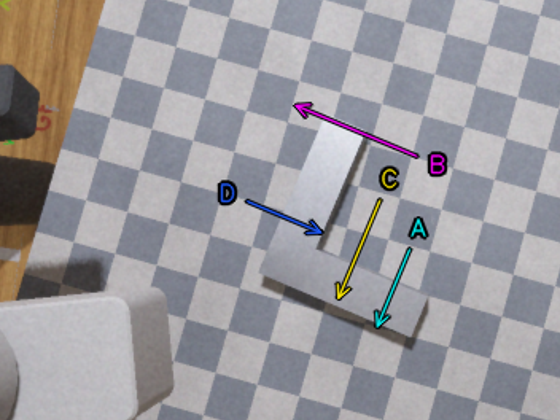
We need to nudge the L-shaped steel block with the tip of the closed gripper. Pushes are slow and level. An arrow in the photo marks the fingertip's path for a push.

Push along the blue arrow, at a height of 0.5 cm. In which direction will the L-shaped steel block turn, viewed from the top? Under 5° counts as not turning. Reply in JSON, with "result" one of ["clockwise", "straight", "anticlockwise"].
{"result": "straight"}

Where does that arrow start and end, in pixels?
From (247, 201) to (320, 232)
